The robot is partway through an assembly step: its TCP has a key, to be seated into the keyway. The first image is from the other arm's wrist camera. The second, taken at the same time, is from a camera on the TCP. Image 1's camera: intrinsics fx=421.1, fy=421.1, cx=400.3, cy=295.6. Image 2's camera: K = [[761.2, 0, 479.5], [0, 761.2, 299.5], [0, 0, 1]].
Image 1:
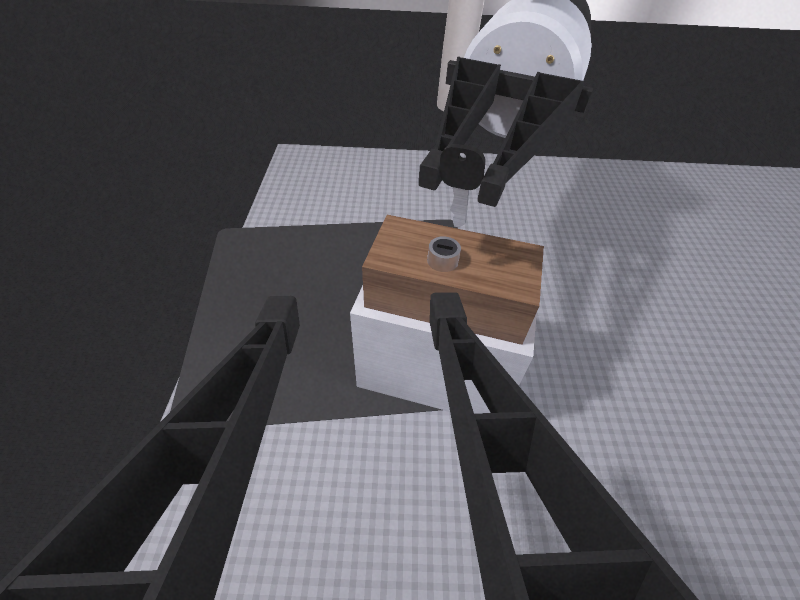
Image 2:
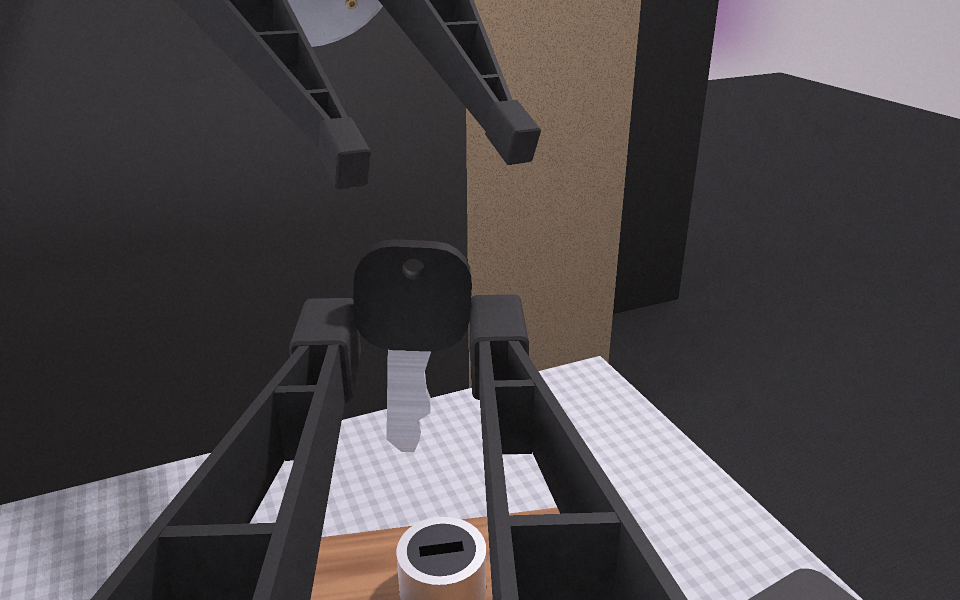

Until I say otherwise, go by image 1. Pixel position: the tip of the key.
x=457, y=225
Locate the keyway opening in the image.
x=444, y=247
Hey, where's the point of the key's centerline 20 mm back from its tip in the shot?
x=459, y=194
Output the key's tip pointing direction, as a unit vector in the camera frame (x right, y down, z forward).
[0.04, 0.67, 0.74]
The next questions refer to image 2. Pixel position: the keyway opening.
x=441, y=548
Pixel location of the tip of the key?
x=408, y=448
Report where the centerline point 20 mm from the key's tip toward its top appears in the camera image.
x=410, y=365
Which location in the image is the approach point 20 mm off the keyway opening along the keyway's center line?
x=438, y=475
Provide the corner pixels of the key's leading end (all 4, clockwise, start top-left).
x=401, y=445, x=414, y=445, x=414, y=452, x=401, y=451
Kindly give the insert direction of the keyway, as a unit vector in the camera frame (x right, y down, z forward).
[0.00, 0.88, 0.47]
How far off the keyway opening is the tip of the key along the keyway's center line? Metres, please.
0.0225 m
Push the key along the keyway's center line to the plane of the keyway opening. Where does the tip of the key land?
x=412, y=530
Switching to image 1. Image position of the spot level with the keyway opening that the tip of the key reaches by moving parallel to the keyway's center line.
x=451, y=256
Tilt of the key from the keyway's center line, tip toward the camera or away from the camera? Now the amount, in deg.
0°
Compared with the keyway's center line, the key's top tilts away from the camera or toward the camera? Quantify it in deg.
0°
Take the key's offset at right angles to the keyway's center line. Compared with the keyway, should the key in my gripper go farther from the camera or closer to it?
It should go farther from the camera.
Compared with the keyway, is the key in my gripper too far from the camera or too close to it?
It's too close to the camera.
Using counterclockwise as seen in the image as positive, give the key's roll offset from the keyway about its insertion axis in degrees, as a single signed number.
-7
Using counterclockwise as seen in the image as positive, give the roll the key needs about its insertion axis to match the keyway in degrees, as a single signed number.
7
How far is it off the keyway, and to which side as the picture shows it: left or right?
4.9 mm to the right
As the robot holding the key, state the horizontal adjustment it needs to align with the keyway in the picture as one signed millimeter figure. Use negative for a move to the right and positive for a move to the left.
+4.9 mm
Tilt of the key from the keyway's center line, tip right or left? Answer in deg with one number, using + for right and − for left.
+4
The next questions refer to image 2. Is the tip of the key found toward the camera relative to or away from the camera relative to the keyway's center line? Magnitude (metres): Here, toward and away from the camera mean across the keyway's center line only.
Away, 0.0059 m
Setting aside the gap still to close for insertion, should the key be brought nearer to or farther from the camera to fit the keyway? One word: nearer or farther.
nearer
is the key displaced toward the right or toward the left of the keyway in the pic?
toward the left
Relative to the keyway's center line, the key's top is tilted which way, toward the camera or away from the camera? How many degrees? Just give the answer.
0°
